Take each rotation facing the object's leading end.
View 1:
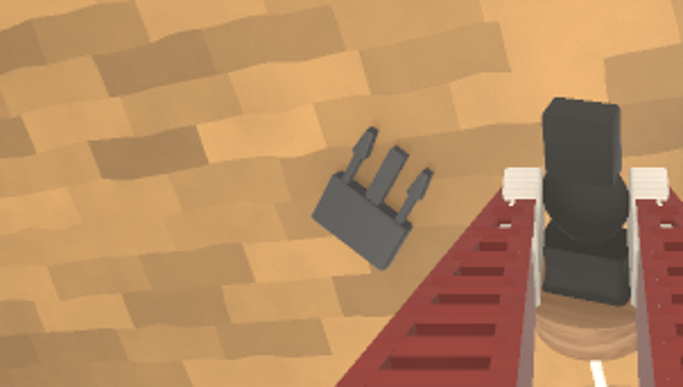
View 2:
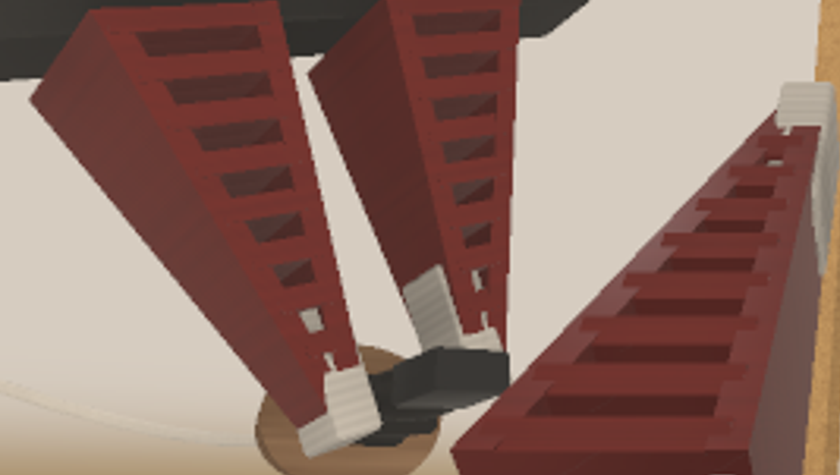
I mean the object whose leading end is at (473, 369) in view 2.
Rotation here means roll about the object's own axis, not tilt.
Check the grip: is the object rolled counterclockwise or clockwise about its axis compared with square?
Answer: Clockwise

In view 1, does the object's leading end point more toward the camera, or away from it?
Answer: Toward
